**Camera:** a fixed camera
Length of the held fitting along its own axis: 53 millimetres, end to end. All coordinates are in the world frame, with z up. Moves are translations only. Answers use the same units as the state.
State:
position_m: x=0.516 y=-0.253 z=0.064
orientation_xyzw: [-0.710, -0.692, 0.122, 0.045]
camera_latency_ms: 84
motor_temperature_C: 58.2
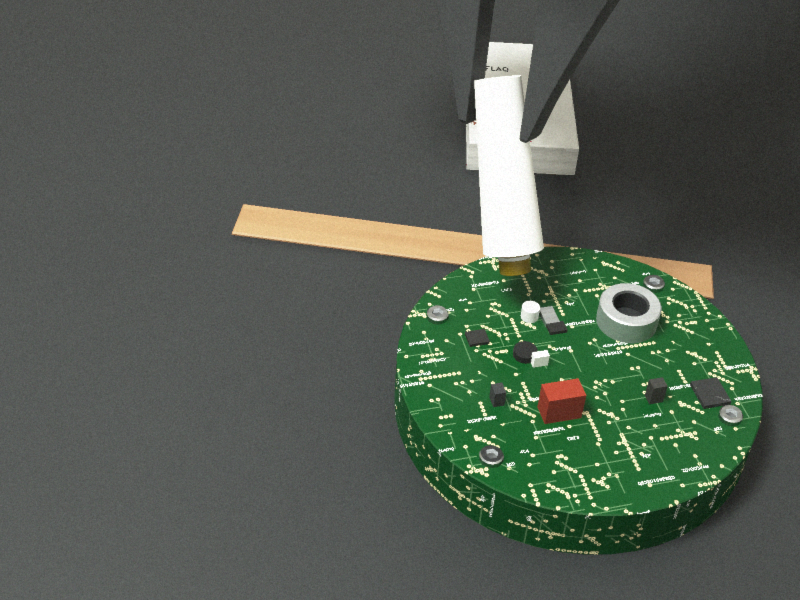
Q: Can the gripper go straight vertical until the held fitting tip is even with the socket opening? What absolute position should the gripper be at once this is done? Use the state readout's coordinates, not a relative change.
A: x=0.516 y=-0.253 z=0.056
